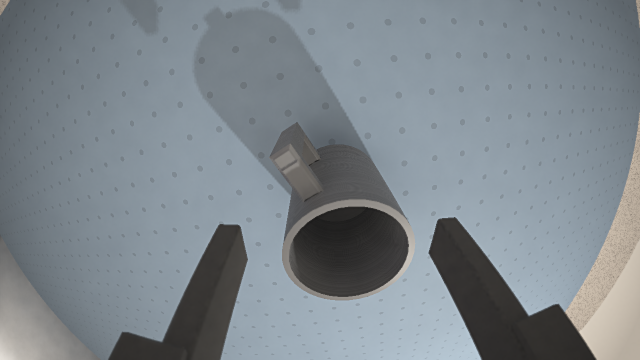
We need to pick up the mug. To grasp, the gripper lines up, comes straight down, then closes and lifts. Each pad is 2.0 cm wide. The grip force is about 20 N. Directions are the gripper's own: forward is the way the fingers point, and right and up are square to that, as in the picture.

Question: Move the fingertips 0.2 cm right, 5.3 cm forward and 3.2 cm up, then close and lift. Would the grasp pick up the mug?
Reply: Yes

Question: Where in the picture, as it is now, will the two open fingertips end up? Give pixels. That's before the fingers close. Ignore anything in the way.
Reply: [264, 134] and [406, 133]

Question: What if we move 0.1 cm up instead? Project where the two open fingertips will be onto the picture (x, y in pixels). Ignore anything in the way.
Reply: [244, 238] and [431, 232]

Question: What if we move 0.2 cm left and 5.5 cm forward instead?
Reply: [262, 185] and [393, 182]

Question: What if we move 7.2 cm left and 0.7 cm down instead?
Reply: [124, 243] and [265, 254]

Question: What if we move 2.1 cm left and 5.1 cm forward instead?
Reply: [231, 188] and [364, 185]

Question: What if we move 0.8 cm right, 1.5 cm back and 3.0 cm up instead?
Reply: [244, 192] and [482, 186]

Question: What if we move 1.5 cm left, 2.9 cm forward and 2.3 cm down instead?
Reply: [238, 240] and [378, 238]

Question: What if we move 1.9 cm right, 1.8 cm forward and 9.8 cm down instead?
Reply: [303, 331] and [411, 322]

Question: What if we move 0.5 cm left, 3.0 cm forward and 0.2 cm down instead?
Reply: [249, 208] and [400, 205]
